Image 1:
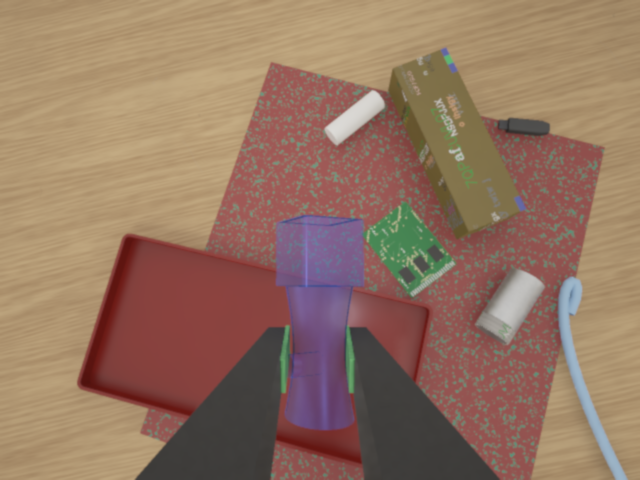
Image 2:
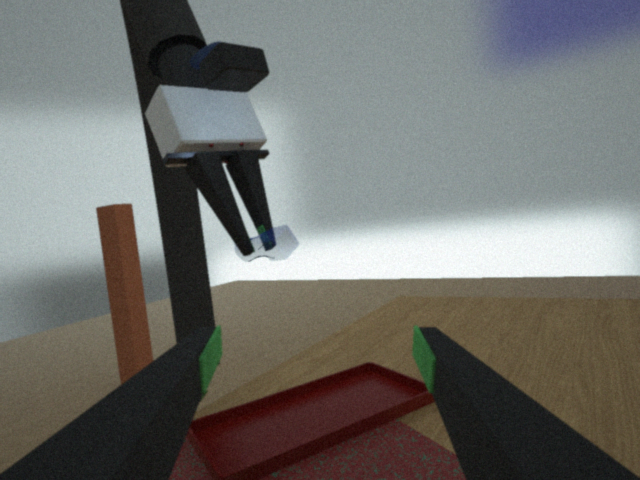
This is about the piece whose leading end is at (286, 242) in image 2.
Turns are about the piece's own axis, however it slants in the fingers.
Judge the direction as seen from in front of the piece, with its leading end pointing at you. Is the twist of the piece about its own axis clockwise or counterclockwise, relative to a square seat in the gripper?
counterclockwise

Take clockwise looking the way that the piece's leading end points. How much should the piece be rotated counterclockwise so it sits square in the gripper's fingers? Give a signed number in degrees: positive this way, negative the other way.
28
